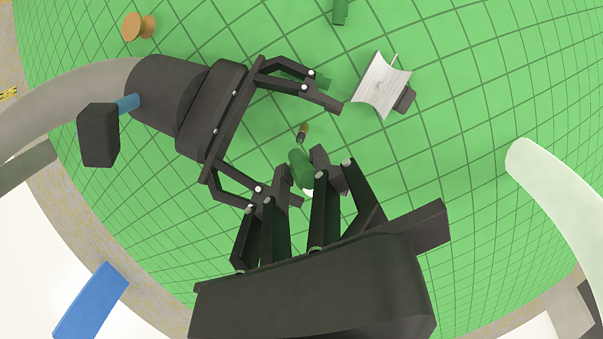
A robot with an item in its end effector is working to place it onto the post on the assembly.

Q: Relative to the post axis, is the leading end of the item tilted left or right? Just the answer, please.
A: left

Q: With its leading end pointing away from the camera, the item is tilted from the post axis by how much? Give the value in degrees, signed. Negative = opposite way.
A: 14

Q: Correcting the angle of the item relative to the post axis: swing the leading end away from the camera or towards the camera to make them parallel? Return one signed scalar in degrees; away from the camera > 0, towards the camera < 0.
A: -14

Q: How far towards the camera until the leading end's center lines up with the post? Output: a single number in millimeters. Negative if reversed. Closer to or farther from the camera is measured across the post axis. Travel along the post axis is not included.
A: 0
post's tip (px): (298, 143)
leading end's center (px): (295, 155)
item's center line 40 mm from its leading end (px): (307, 174)
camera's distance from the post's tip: 19.4 cm
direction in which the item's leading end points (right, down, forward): [-0.19, -0.33, 0.92]
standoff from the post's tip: 25 mm
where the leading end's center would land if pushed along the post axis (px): (300, 143)
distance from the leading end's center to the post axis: 1 mm
